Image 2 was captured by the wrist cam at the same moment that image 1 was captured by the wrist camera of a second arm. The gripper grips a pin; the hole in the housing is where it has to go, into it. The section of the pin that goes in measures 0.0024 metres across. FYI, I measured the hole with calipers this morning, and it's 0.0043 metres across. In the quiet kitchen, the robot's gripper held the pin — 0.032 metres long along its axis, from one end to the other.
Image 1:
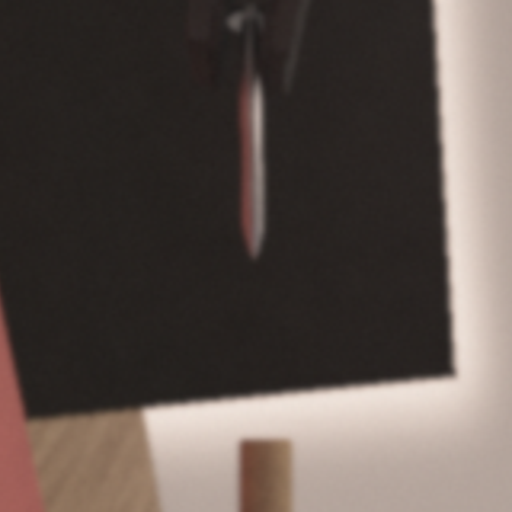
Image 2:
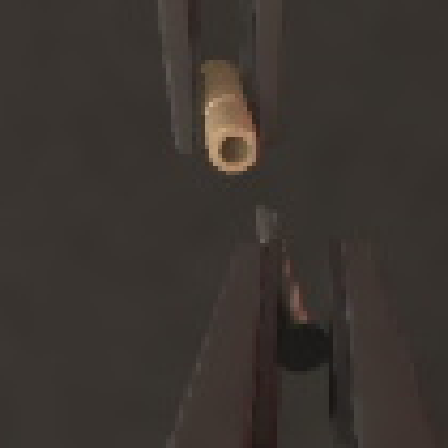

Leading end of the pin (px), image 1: (254, 257)
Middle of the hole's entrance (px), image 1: (265, 438)
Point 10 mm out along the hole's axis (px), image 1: (265, 362)
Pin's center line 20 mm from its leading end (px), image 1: (251, 106)
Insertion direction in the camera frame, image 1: [0.00, 1.00, -0.03]
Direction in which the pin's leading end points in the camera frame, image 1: [0.02, 1.00, -0.08]
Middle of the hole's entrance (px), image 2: (234, 150)
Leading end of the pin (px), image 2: (261, 205)
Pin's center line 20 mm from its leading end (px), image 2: (284, 286)
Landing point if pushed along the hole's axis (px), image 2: (244, 139)
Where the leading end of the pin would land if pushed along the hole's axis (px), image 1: (253, 438)

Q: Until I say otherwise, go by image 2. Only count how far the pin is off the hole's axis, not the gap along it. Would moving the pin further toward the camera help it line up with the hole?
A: No

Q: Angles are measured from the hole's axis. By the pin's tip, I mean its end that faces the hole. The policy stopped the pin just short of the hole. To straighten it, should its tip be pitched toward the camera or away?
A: Its tip should be pitched away from the camera.

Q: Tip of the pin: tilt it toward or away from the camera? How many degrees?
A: Away, 3°

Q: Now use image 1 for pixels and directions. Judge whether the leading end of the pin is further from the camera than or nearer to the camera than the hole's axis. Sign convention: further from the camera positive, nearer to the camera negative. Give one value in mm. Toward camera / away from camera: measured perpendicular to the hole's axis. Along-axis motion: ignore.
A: -1.6

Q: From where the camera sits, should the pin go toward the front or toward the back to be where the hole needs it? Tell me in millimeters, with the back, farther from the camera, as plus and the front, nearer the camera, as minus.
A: +1.6 mm
